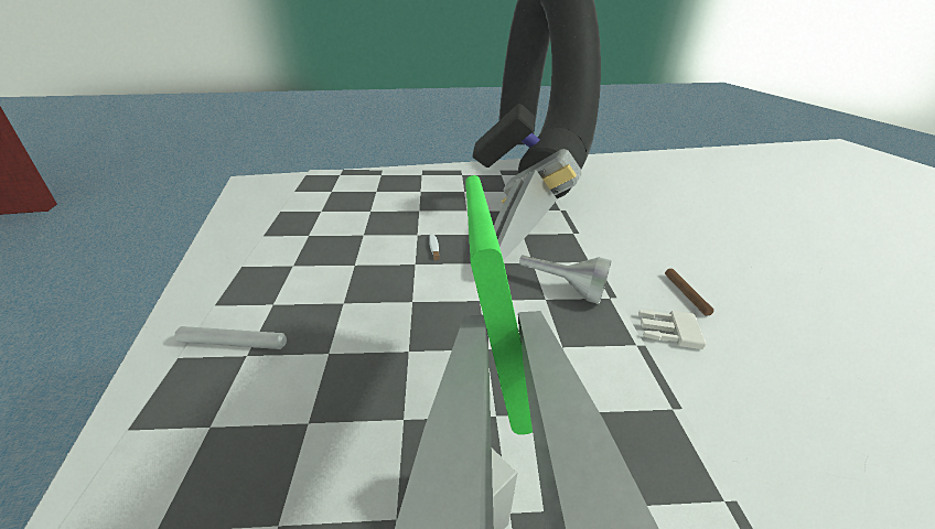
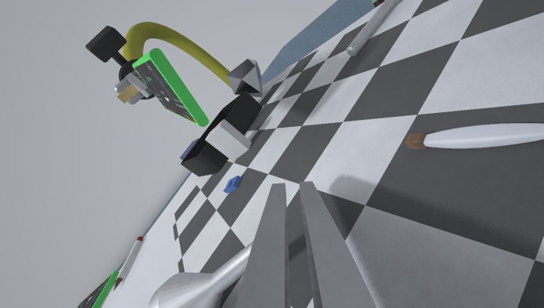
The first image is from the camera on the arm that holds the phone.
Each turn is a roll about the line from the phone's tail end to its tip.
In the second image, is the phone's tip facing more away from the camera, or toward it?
Toward
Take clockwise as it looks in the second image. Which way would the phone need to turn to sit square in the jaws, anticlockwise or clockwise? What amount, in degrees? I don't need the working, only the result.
Anticlockwise, 8°
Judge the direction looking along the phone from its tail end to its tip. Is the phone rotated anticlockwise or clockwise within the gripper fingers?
Anticlockwise
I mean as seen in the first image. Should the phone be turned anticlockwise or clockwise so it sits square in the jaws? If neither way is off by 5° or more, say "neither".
Clockwise
